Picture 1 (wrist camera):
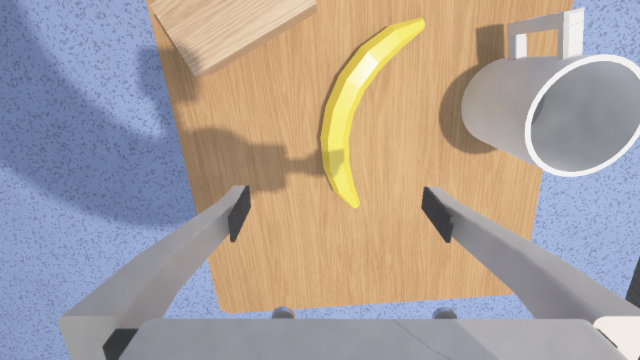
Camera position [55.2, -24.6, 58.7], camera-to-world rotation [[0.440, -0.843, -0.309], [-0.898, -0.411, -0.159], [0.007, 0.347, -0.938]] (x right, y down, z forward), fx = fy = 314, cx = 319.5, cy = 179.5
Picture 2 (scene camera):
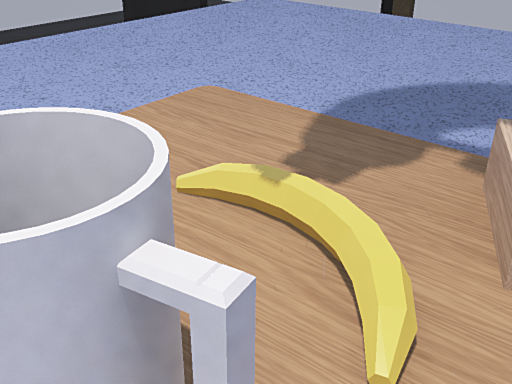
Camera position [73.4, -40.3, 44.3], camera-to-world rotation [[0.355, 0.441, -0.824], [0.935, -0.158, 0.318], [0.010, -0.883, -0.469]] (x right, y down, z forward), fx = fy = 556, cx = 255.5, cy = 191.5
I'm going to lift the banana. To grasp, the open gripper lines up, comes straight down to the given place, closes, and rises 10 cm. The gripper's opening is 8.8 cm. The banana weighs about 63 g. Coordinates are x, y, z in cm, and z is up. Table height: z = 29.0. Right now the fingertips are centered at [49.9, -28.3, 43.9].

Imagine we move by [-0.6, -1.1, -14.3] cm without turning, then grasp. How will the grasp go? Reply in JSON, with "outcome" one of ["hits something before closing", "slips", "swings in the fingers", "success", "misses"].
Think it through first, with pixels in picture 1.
Open fingertips: [289, 146] and [381, 147]
Their height above the table: 0.6 cm
Way in: clear.
The fingers overlap it by 1.7 cm from their tips.
Width at the pads: 2.6 cm
Once gripped, the pads press on it about 5° from head-on.
Weight: about 63 g
Center of mass: [351, 114], 3.5 cm horizontally from the middle of where it's gripped
The pads can hold that.
Answer: {"outcome": "success"}

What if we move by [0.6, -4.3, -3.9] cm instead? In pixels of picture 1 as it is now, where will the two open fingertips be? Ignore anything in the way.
[328, 191] and [465, 191]

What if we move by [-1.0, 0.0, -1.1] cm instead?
[248, 202] and [406, 203]

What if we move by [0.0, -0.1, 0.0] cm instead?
[252, 197] and [423, 198]

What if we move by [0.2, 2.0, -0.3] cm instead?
[216, 173] and [389, 174]

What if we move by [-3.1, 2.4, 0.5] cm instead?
[182, 231] and [354, 232]

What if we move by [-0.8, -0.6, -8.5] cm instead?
[275, 164] and [388, 165]

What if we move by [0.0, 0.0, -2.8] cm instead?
[259, 177] and [407, 178]
